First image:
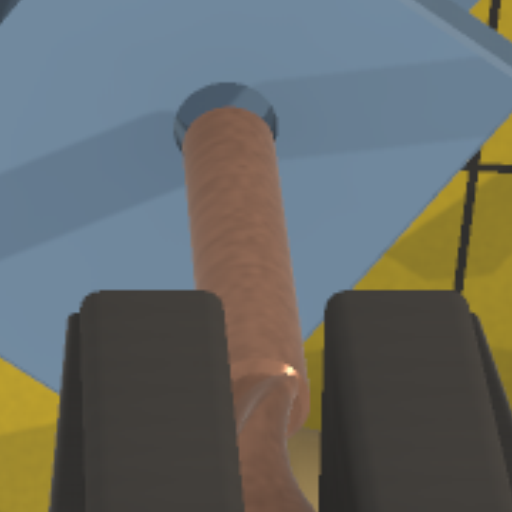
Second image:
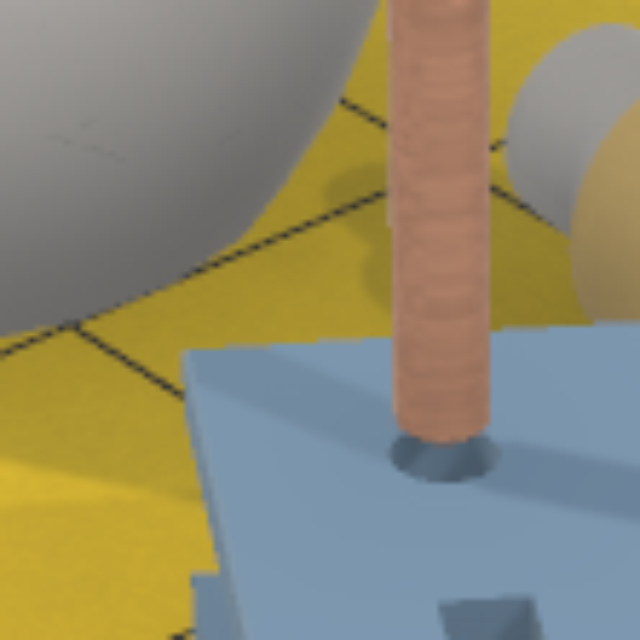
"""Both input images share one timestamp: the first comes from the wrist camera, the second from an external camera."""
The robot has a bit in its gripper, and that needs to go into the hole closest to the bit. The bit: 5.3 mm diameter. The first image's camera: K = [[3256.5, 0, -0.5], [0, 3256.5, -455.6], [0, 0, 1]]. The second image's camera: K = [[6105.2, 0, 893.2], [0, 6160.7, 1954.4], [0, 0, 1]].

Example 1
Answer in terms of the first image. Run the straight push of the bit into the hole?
Yes. It's lined up and straight, so push it straight in.
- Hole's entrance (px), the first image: (225, 128)
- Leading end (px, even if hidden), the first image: (228, 142)
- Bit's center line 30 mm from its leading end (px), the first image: (264, 459)
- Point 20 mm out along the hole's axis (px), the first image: (248, 324)
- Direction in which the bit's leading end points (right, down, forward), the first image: [0.01, -0.34, 0.94]
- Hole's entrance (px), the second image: (444, 453)
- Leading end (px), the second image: (442, 423)
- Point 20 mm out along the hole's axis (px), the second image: (441, 111)
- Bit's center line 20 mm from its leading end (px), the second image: (439, 79)
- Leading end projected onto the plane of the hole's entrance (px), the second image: (442, 454)
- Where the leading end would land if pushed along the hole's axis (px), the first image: (226, 126)
